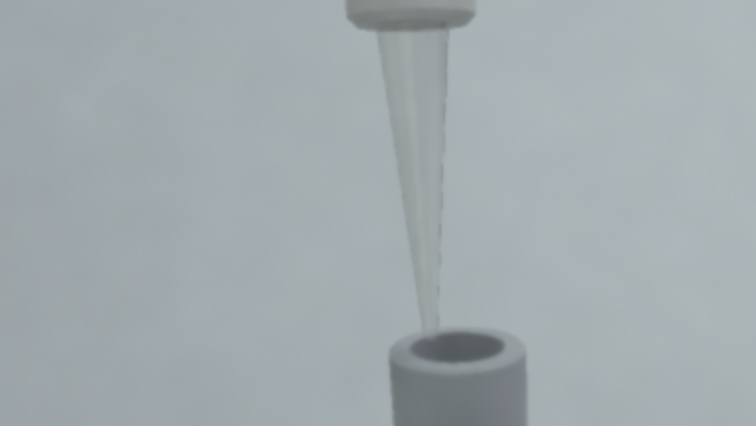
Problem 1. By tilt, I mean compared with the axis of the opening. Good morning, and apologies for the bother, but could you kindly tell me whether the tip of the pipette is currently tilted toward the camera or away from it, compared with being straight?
Toward
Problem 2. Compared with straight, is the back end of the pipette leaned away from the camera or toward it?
Away from the camera
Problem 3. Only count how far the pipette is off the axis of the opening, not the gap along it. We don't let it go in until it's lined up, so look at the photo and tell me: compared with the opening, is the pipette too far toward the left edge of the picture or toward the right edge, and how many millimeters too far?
Toward the left edge, 3.1 mm
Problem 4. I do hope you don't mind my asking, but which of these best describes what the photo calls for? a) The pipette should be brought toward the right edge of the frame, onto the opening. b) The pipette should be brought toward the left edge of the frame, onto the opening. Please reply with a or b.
a
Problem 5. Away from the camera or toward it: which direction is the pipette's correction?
Away from the camera.
